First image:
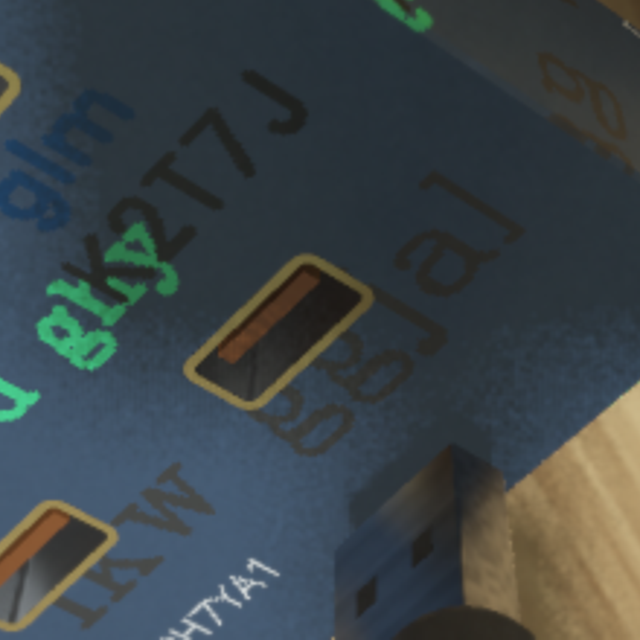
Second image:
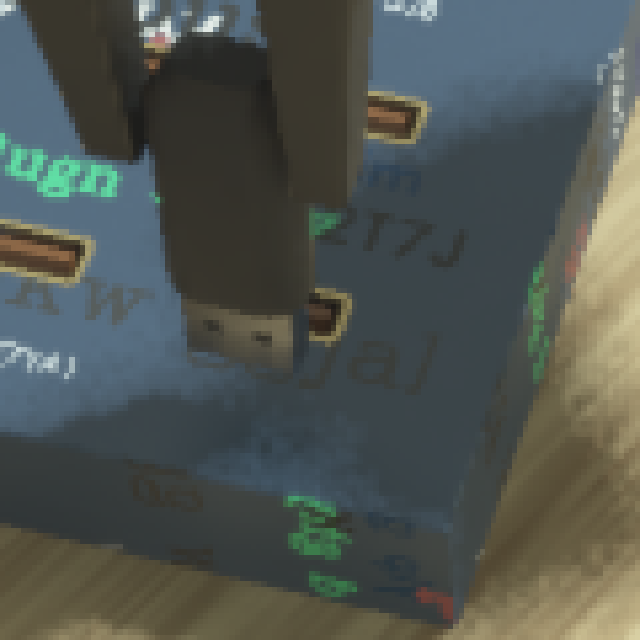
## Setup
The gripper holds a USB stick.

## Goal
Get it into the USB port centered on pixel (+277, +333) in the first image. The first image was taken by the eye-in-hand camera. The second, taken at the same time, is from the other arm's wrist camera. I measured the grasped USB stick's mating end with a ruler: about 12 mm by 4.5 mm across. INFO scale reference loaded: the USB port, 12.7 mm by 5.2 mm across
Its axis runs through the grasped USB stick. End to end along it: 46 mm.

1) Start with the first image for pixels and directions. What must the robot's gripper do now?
Move the USB stick 10 mm left and 6 mm closer to the camera. Then slide it straight in.
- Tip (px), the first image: [417, 509]
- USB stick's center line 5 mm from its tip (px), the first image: [421, 577]
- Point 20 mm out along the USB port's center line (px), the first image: [256, 605]
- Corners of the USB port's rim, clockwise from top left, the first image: [190, 370], [305, 259], [366, 296], [251, 404]
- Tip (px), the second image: [248, 346]
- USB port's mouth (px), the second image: [283, 307]
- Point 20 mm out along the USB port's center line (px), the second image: [265, 192]
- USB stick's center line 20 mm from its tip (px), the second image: [236, 229]
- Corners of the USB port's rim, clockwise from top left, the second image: [234, 275], [347, 300], [332, 338], [218, 313]
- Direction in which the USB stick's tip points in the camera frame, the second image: [-0.06, 0.55, 0.83]
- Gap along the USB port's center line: 9 mm
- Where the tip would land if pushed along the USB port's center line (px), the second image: [256, 393]
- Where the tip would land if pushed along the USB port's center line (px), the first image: [415, 401]
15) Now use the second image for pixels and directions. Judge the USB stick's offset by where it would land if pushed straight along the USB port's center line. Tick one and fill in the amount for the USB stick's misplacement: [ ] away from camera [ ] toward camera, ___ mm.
Toward camera, 11 mm
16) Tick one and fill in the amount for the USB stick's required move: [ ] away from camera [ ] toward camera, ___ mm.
Away from camera, 11 mm
